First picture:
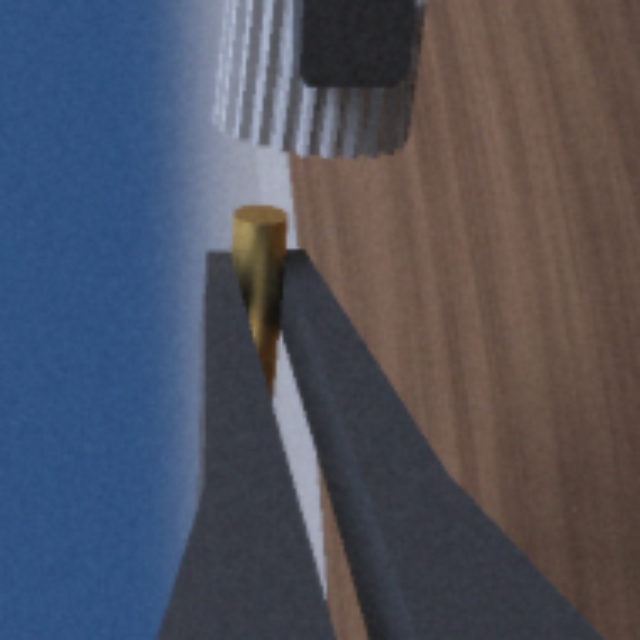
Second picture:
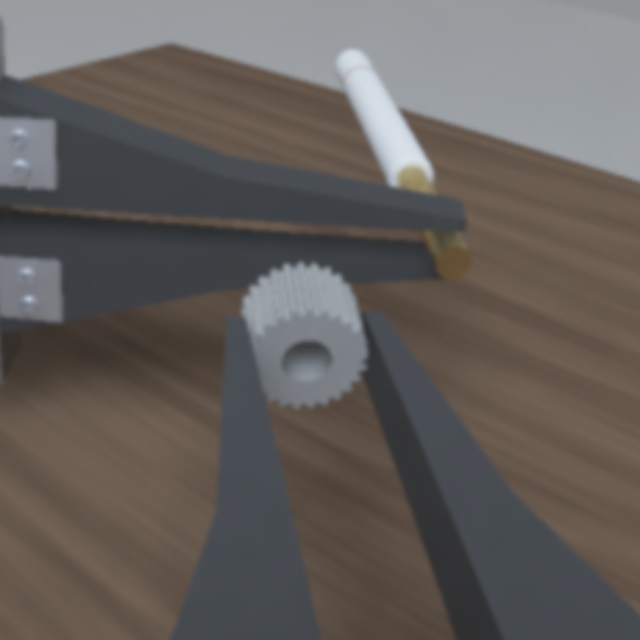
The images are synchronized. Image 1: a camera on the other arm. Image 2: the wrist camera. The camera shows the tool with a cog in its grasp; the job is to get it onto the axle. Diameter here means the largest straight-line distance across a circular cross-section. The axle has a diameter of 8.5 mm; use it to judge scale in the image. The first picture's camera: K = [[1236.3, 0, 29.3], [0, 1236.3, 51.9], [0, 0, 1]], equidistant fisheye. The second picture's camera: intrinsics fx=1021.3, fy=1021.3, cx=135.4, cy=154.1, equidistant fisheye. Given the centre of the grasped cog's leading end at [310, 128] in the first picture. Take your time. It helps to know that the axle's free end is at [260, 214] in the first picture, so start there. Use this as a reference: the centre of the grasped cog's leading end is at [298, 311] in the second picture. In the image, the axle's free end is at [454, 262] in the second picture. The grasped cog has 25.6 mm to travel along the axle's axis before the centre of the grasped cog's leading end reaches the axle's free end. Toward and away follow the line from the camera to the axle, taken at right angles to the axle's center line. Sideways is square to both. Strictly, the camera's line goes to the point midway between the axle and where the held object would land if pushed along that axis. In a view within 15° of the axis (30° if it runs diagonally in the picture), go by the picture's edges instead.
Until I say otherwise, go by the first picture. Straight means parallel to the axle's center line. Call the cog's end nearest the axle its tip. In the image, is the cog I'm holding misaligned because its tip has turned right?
No

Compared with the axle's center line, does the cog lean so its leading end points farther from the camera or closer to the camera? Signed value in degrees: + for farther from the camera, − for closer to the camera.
-1

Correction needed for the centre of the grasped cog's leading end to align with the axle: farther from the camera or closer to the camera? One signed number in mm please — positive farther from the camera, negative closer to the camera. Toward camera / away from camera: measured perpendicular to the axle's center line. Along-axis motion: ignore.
+38.5

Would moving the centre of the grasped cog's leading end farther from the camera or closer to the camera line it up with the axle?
Farther

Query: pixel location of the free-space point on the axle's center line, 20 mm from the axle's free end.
[267, 88]

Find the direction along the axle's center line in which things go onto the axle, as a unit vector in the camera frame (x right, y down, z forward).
[0.00, 0.97, 0.23]

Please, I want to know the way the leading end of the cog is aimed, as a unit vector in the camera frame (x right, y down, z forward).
[-0.06, 0.97, 0.23]

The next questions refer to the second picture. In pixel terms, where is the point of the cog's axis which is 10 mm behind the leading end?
[303, 340]

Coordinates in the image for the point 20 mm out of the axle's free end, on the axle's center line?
[475, 306]

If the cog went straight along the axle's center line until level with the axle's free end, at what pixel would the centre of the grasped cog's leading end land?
[287, 253]

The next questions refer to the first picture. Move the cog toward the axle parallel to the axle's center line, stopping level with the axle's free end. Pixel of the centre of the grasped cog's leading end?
[295, 325]

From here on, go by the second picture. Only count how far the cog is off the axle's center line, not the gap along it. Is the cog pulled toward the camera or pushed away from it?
pulled

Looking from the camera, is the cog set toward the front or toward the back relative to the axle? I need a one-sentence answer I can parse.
It is set toward the front.
